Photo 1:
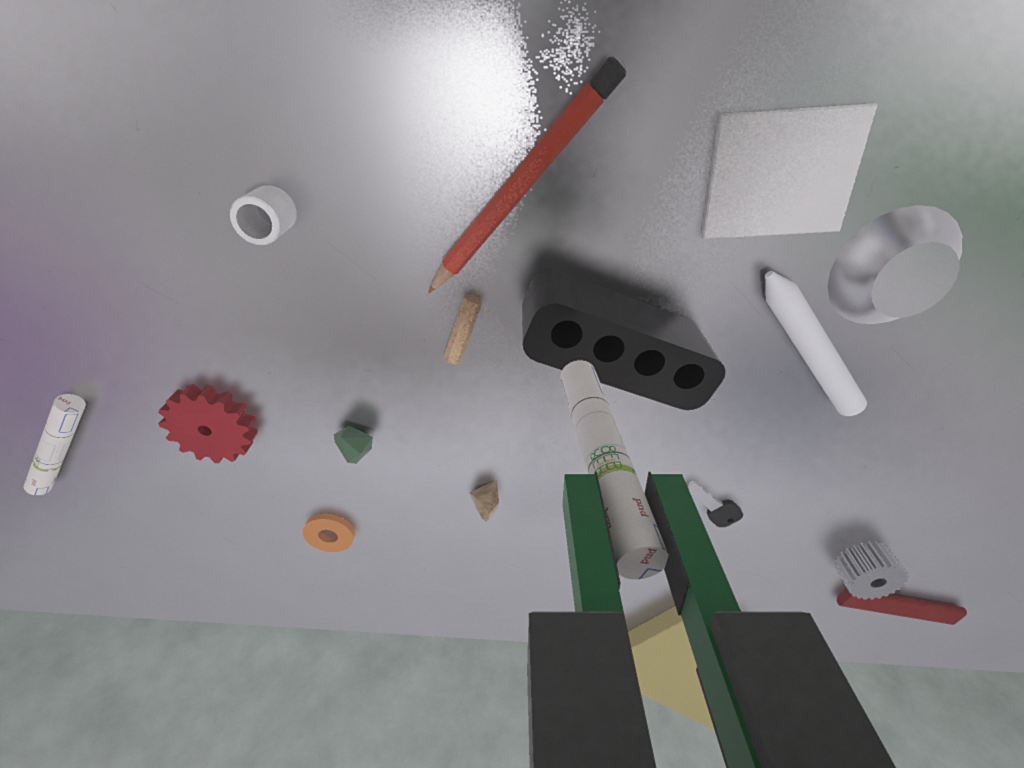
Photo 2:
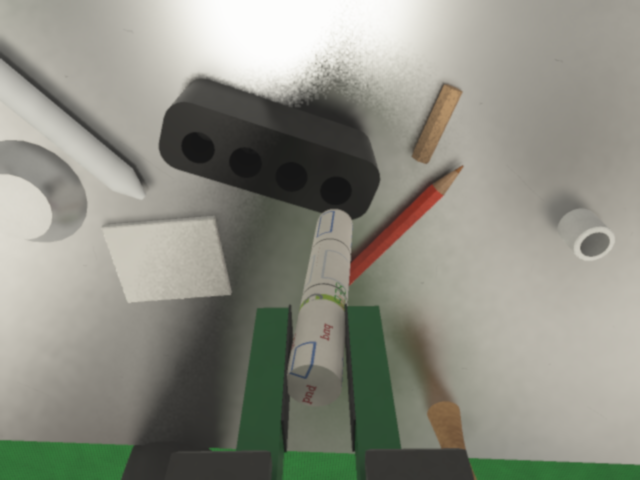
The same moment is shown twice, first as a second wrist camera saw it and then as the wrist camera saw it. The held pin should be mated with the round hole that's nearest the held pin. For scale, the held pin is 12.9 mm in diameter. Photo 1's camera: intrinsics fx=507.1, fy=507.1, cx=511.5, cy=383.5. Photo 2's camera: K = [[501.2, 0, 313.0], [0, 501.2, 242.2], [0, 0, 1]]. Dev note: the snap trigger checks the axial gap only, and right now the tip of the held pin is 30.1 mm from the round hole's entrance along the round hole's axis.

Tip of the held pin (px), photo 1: (577, 375)
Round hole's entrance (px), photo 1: (566, 334)
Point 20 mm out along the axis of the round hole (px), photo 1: (570, 359)
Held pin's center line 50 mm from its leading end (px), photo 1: (612, 474)
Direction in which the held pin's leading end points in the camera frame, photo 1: [-0.09, -0.58, 0.81]
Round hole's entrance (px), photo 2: (335, 191)
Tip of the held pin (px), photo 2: (334, 225)
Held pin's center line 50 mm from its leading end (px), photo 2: (323, 308)
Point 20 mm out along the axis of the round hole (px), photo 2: (338, 213)
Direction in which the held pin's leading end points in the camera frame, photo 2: [0.10, -0.49, 0.87]
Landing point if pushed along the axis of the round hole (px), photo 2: (331, 189)
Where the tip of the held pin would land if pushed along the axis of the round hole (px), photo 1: (570, 335)
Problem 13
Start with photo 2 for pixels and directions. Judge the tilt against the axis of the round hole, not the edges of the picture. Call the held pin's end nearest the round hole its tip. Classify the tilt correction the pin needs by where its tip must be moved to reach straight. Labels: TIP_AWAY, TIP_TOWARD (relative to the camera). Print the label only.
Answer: TIP_TOWARD
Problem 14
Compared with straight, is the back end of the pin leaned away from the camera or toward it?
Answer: Toward the camera
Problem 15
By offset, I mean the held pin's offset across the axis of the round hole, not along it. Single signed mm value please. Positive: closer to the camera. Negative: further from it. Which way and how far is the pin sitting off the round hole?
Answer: 0.7
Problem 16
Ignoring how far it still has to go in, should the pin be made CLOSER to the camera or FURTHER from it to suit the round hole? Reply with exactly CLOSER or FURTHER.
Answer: FURTHER
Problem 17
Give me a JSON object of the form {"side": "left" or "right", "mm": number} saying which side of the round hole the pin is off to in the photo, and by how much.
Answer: {"side": "left", "mm": 1.7}
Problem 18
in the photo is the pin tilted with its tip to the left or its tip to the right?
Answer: right
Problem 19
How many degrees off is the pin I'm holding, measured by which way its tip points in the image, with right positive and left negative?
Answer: 6°
